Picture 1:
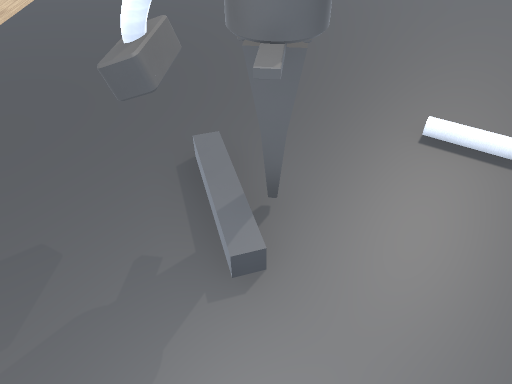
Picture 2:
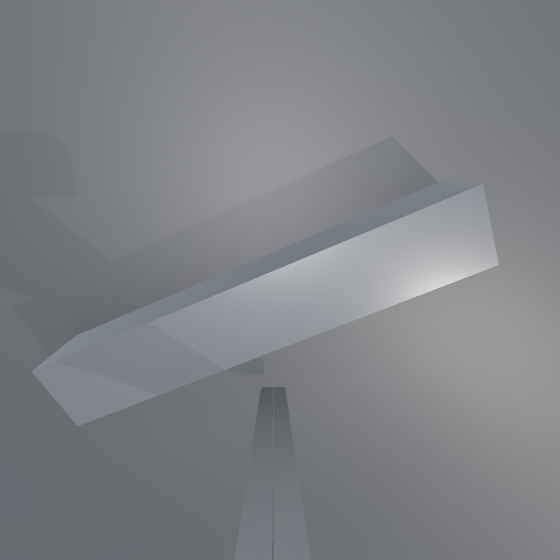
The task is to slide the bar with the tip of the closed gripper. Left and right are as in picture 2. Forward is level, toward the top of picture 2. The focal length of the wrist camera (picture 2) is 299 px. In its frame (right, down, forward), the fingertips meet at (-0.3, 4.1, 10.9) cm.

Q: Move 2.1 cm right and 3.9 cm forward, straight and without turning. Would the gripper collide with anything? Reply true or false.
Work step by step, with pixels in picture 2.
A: Path of the gripper's tip: (273, 393) to (336, 294)
Height above the table: 0.8 cm to 0.8 cm
After 2.9 cm, a finger hits the bar at (303, 338).
Answer: true
